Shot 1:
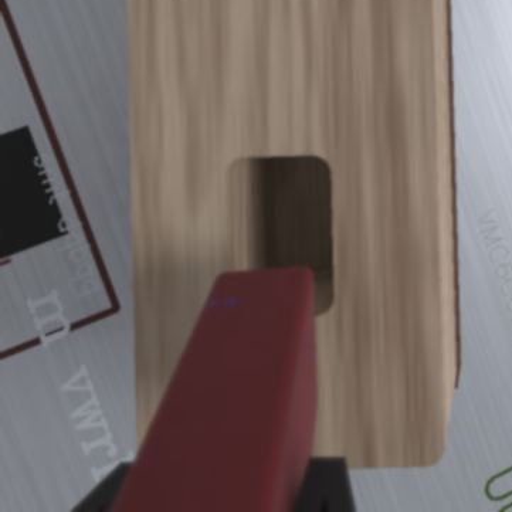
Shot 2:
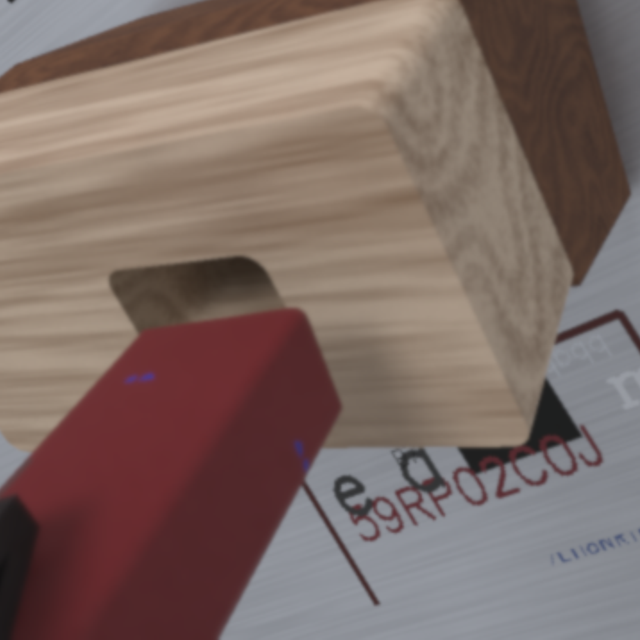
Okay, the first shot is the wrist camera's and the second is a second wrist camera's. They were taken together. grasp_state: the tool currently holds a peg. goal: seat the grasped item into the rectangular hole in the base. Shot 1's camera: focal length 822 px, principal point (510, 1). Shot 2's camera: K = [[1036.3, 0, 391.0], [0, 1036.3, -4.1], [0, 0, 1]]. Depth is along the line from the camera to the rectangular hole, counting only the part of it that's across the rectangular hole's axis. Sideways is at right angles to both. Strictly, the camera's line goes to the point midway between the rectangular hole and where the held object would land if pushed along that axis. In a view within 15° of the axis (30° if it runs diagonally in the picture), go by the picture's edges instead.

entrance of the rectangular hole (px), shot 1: (279, 236)
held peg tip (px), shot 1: (267, 343)
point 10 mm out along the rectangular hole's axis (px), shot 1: (263, 251)
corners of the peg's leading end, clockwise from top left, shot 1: (214, 272), (313, 265), (318, 412), (220, 423)
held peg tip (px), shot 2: (238, 372)
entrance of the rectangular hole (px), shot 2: (205, 314)
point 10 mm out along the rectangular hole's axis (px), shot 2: (171, 364)
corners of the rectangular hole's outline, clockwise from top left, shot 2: (100, 272), (257, 253), (315, 359), (159, 369)
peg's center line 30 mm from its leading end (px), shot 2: (114, 544)
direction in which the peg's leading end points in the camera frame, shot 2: [0.30, -0.28, 0.91]
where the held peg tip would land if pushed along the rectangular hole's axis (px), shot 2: (281, 301)
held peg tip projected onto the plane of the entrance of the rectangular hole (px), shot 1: (288, 315)
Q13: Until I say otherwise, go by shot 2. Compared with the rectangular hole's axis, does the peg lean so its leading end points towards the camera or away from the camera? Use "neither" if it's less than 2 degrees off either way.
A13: away
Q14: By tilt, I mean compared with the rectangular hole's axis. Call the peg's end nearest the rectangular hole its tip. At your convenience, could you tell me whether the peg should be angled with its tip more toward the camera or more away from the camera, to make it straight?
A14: Toward
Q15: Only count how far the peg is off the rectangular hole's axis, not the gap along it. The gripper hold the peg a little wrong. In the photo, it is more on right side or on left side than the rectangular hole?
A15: Right side
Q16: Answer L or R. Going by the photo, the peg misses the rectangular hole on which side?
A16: R
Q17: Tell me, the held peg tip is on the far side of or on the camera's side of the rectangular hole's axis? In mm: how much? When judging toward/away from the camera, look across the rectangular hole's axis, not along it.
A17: camera's side, 12.2 mm
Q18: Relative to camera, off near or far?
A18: Near
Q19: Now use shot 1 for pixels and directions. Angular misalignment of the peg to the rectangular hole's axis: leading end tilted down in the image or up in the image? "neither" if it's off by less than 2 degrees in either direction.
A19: up
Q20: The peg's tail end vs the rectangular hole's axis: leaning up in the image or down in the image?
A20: down
